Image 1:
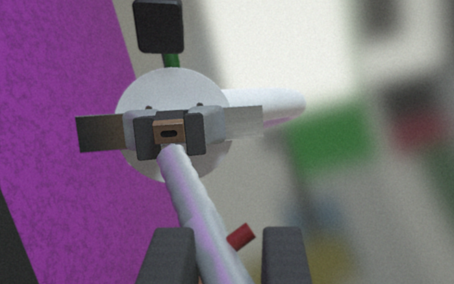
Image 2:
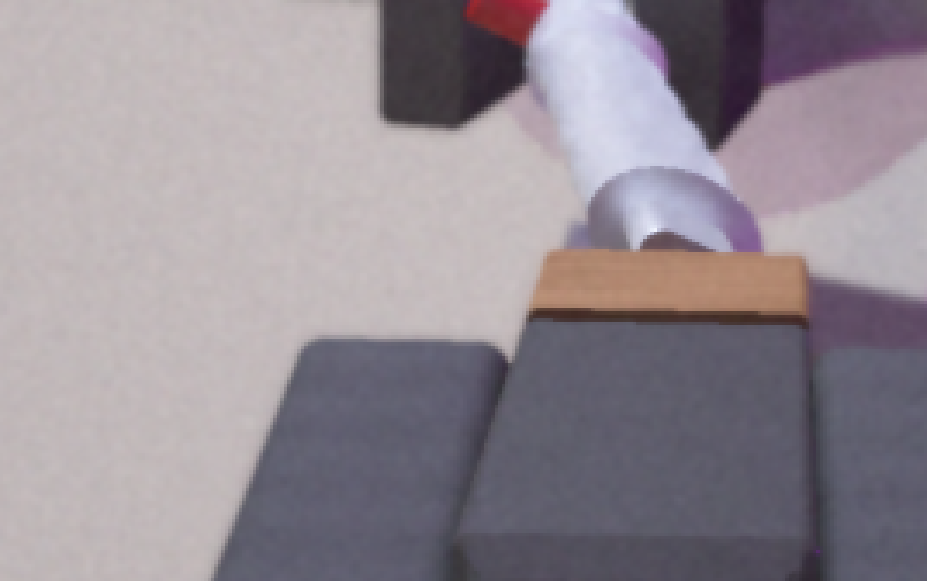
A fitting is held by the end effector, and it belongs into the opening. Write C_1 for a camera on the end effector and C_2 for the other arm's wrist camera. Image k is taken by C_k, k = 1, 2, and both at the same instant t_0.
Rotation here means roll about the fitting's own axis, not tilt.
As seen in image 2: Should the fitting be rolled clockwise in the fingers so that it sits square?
no

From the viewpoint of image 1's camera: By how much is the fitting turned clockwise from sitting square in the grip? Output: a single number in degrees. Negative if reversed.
-26

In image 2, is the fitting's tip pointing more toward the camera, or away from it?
toward
